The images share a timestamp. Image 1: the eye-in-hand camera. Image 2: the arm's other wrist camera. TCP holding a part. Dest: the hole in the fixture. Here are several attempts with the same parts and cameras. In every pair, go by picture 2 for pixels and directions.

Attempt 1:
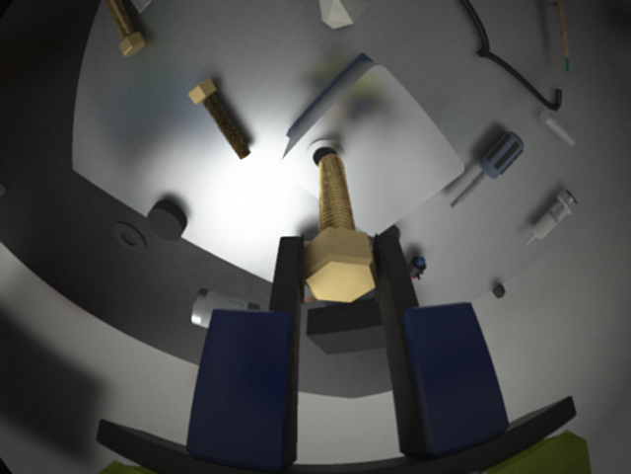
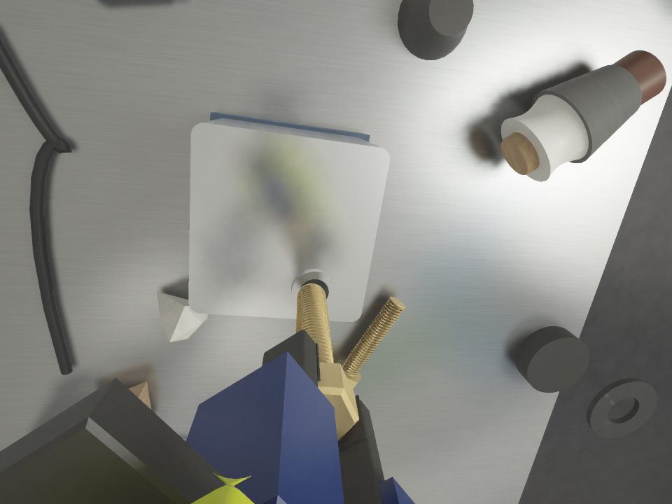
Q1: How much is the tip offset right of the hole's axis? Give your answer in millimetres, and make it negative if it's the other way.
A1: -1.4
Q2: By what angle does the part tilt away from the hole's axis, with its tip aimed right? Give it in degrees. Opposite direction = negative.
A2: +3
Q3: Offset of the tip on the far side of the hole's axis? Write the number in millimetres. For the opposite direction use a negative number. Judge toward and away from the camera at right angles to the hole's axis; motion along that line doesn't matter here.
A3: -2.8
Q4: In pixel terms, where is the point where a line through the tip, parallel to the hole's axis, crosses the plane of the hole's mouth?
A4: (310, 287)
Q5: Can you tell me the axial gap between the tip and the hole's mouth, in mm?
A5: 8.1

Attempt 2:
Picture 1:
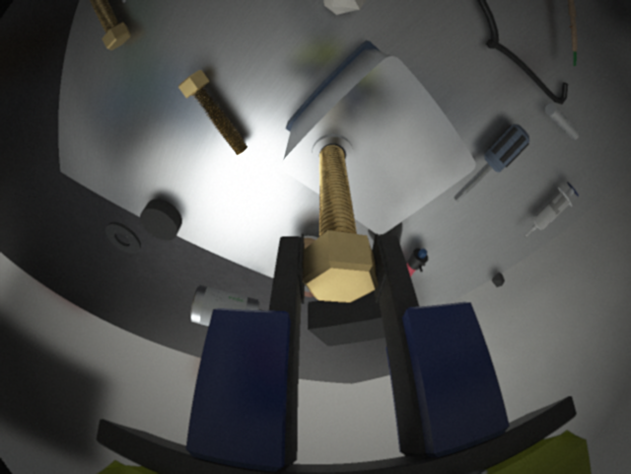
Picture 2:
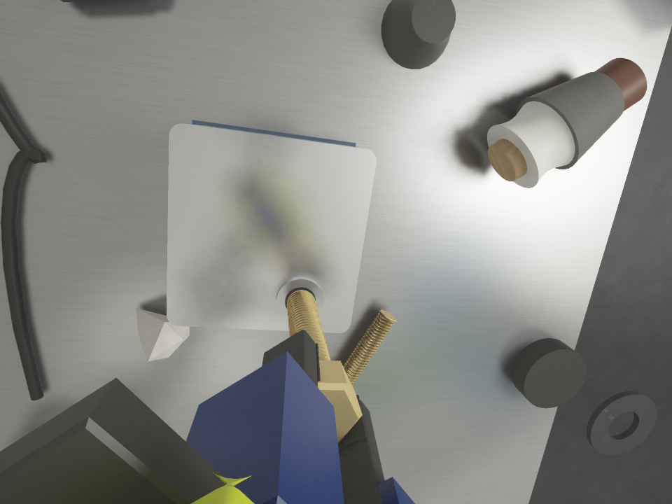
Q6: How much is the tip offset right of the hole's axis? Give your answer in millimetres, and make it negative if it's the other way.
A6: +0.2
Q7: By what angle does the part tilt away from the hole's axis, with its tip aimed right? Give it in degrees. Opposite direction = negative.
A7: 0
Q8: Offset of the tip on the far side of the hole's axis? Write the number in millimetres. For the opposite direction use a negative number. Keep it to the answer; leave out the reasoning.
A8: +0.4
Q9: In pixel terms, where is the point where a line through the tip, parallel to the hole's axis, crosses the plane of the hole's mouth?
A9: (301, 302)
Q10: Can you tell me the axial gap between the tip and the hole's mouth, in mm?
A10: 0.2

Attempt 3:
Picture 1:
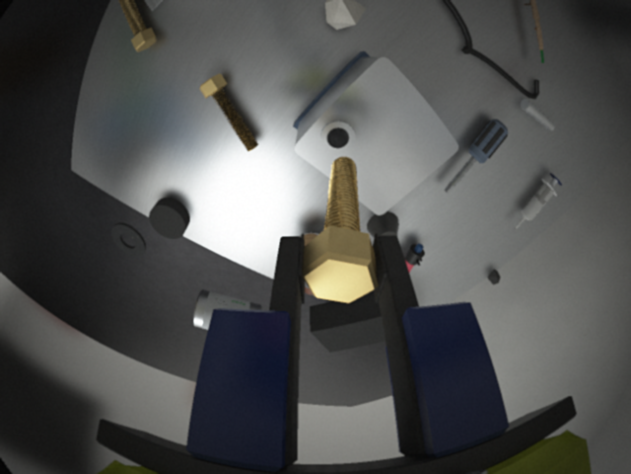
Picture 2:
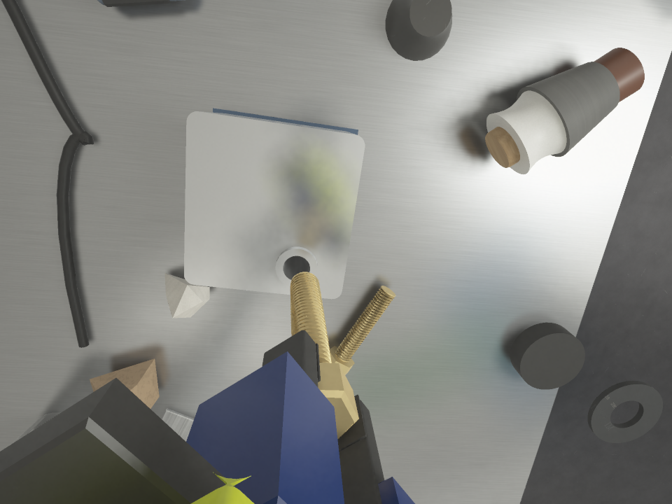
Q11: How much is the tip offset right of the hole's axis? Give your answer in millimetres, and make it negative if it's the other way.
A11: +4.1
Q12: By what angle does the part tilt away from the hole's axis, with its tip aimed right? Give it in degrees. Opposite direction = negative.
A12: -4
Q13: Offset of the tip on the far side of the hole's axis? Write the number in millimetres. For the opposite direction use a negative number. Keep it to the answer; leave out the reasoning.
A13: -4.0
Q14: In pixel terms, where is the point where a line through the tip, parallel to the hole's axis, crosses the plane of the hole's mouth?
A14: (305, 261)
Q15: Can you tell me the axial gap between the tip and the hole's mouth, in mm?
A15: 26.8
